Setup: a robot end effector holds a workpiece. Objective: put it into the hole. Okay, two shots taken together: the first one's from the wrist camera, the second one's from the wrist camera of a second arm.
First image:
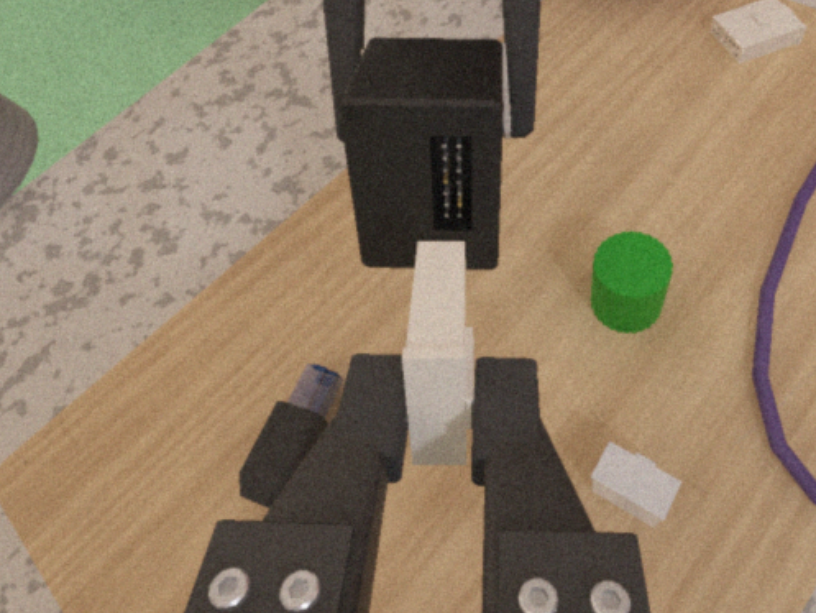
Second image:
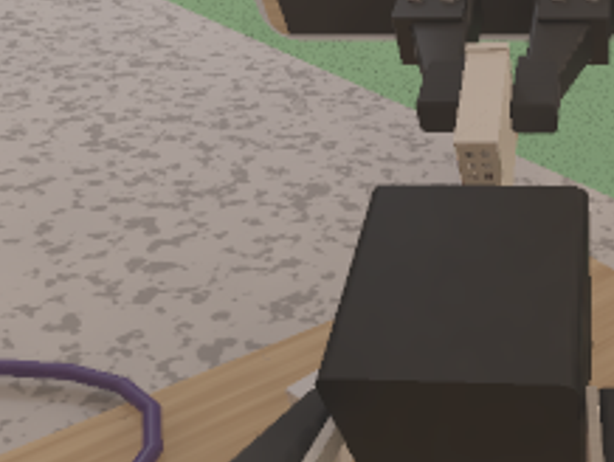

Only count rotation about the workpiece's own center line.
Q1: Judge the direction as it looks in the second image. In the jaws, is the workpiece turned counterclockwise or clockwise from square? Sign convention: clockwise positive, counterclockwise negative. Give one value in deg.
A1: 0.0
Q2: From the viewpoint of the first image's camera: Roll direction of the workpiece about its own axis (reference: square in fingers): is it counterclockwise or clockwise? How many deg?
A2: 0.0 degrees
